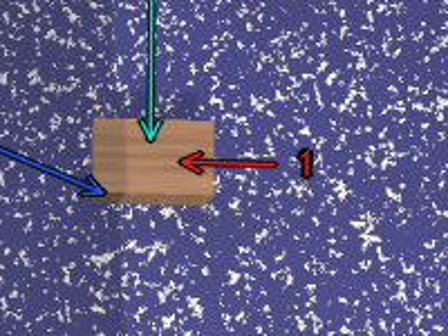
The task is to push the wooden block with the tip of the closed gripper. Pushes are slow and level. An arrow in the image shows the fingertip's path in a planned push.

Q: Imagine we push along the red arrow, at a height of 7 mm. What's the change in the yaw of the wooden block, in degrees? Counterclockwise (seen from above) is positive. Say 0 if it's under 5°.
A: 0

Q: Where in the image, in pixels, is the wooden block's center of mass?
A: (150, 162)

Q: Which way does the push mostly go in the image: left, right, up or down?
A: left
